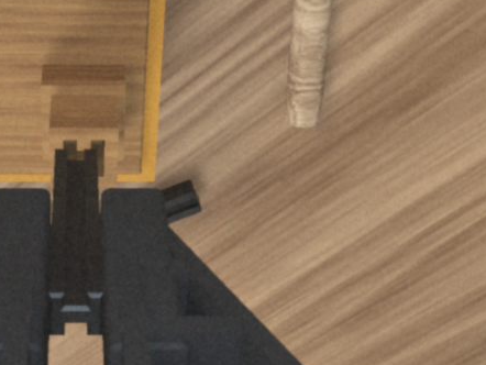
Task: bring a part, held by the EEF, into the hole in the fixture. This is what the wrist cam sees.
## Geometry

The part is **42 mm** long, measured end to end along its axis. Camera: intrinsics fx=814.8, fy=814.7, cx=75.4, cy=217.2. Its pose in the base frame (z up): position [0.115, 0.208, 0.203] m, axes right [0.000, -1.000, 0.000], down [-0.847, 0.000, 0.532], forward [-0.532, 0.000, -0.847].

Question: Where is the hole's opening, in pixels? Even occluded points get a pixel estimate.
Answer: (83, 158)
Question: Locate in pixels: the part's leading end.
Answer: (75, 165)
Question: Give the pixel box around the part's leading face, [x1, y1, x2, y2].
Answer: [57, 149, 93, 181]
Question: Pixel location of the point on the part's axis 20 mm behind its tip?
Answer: (75, 227)
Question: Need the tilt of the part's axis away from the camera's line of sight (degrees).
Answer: 29
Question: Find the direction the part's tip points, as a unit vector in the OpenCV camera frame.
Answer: [0.00, -0.53, 0.85]
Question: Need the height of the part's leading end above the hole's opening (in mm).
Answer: 8
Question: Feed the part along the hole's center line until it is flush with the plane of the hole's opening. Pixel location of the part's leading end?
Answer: (75, 145)
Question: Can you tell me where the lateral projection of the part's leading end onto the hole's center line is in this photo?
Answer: (84, 179)
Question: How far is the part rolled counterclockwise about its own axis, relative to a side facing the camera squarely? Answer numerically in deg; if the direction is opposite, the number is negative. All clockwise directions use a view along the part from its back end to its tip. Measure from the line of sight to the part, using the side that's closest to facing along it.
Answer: 0
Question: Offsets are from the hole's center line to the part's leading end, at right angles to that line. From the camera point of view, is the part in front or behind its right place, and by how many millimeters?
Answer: In front, 3 mm
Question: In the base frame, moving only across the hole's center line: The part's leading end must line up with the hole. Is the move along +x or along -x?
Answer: -x
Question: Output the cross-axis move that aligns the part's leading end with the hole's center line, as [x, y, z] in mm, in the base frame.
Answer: [-2.8, -1.5, 0.0]
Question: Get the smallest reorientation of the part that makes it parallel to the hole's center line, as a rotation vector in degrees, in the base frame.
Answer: [0, 0, 0]
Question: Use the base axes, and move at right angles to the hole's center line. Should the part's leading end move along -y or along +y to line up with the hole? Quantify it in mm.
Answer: 1 mm -y
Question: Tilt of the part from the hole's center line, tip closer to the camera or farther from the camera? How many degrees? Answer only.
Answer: 0 degrees
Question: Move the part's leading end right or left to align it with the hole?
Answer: right
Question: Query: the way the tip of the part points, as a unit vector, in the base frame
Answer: [0.00, 0.00, -1.00]
